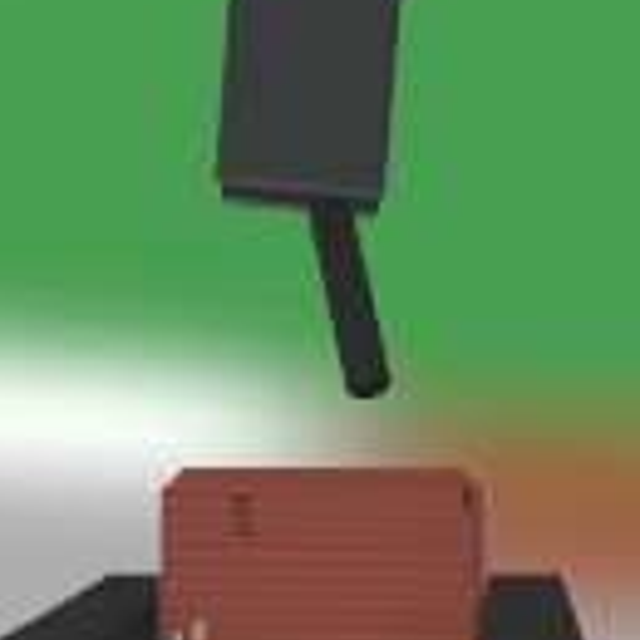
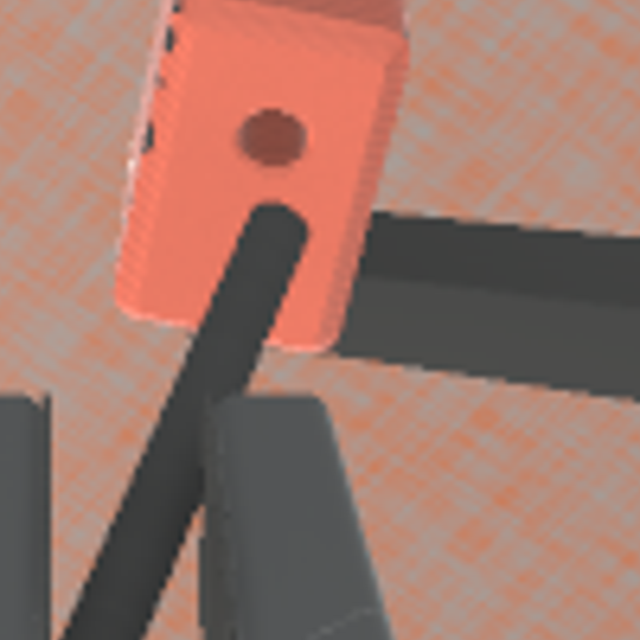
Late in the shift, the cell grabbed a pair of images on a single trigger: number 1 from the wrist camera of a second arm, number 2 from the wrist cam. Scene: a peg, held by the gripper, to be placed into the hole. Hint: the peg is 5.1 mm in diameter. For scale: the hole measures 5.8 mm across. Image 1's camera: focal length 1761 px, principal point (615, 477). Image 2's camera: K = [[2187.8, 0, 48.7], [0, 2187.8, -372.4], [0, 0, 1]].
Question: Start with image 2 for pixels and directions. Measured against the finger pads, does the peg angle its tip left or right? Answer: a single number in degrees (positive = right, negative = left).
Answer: 23
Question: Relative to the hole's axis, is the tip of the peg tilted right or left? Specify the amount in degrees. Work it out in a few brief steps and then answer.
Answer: Tip at (281, 220)
30 mm back along its center line: (150, 527)
If it were straight, that would be at (277, 492)
The difference has a component of 128.3 px left
At about 14.59 px/mm, that's 128.3 / 14.59 = 8.8 mm
Its back end leans asin(8.8 / 30) = 17° that way, so its tip points right
Final answer: 17° right
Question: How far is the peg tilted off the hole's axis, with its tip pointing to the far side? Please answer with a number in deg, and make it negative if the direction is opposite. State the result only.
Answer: -11
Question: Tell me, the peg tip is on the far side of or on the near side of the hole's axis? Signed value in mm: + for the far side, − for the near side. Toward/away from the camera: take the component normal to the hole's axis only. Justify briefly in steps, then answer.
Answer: Image 2: tip at (281, 220), hole at (273, 142)
Image 1: tip at (370, 391), hole at (380, 472)
Let g be the gap along the axis, d the offset away from image 2's camera, and s the offset to the right in image 2
s ≈ 0.8 mm
In image 2 it looks 6.1 mm out along the axis: 0.57 g + 0.82 d = 6.1
In image 1 it looks 9.0 mm out along the axis: 1.0 g + 0.07 s = 9.0
Solving: g = 8.9 mm, d = 1.2 mm
Final answer: 1.2
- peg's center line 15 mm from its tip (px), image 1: (343, 271)
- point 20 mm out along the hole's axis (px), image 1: (381, 293)
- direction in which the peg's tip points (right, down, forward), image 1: [0.24, 0.92, -0.31]
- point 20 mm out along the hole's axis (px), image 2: (270, 296)
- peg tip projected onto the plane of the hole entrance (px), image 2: (282, 154)
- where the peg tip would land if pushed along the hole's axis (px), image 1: (370, 472)
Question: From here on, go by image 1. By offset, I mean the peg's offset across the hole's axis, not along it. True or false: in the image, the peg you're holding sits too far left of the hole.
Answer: True
